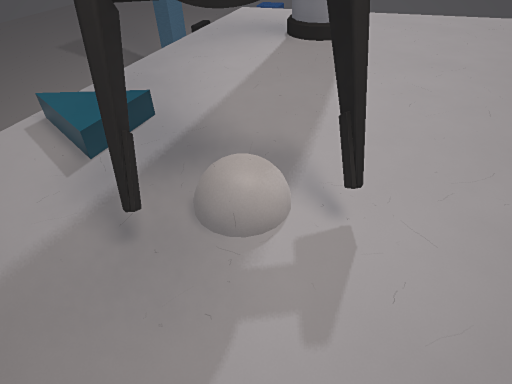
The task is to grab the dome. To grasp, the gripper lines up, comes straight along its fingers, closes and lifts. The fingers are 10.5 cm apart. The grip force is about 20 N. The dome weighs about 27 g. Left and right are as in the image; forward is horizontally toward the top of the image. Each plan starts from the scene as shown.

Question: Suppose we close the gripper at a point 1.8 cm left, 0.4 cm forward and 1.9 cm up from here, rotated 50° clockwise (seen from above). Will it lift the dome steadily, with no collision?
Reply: No.

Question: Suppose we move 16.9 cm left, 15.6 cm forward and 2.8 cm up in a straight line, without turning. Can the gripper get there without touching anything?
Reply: Yes.
